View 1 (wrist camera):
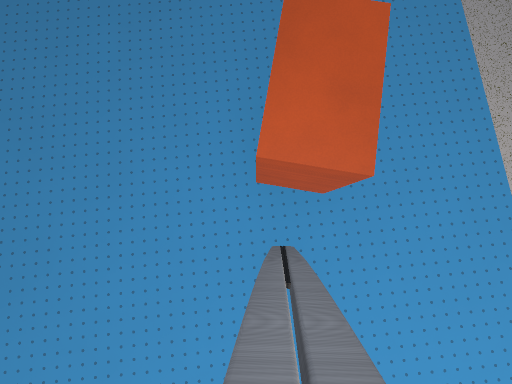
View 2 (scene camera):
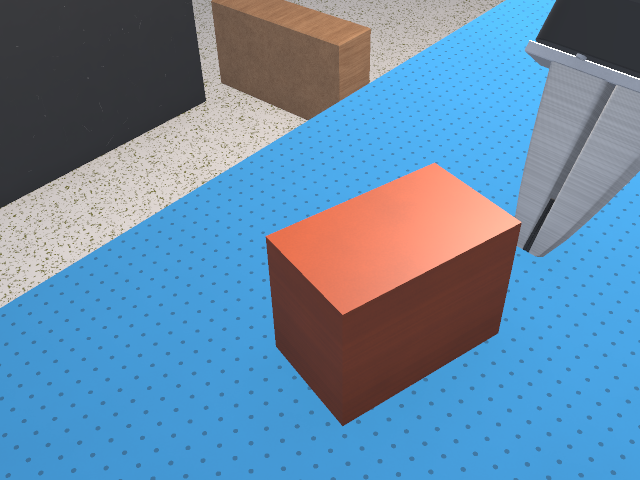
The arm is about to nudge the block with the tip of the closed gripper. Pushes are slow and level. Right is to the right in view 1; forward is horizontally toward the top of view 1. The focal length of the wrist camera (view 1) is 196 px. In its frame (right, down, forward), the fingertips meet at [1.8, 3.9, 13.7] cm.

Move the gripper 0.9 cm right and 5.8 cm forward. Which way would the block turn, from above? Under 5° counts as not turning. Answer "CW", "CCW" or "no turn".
no turn

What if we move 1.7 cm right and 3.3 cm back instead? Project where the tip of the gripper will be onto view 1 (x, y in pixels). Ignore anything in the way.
[308, 298]

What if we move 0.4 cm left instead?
[276, 248]

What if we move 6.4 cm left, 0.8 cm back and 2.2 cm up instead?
[176, 268]
